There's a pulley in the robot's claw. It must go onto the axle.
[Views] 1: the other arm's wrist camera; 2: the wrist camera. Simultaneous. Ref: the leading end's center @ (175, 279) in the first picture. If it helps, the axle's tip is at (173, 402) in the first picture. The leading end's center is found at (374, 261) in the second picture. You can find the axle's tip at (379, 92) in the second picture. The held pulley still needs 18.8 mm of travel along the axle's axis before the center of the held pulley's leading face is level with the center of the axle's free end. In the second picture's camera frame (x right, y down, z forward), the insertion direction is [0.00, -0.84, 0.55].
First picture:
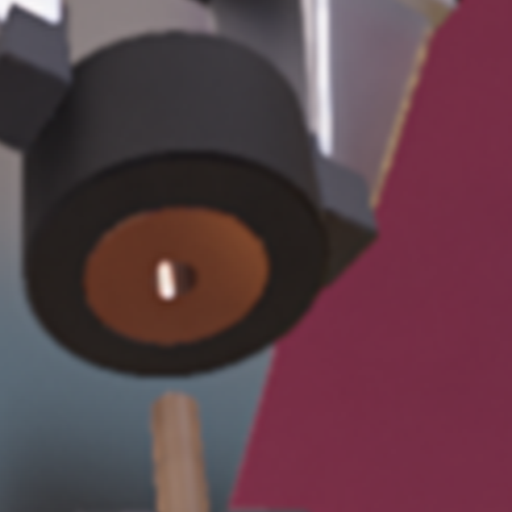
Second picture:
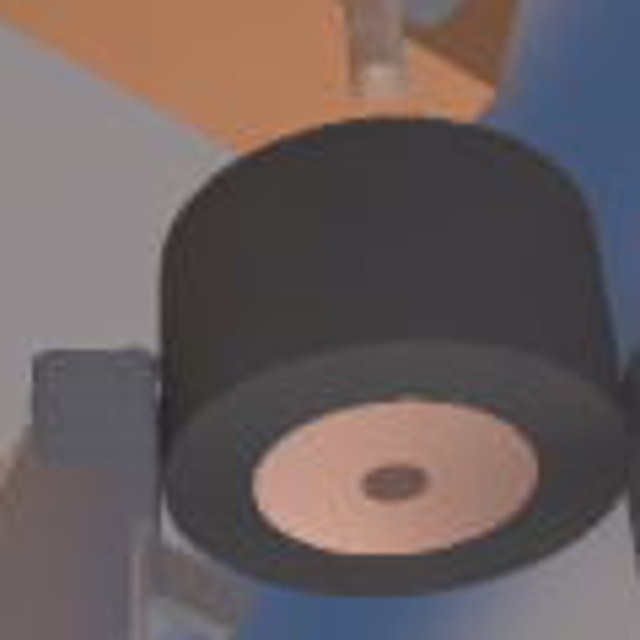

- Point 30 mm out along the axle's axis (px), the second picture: (407, 377)
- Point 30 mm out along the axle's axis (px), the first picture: (155, 206)
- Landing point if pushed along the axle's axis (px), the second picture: (359, 91)
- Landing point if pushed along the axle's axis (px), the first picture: (188, 406)
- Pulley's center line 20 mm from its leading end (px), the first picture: (163, 161)
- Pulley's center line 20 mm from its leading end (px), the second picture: (393, 472)
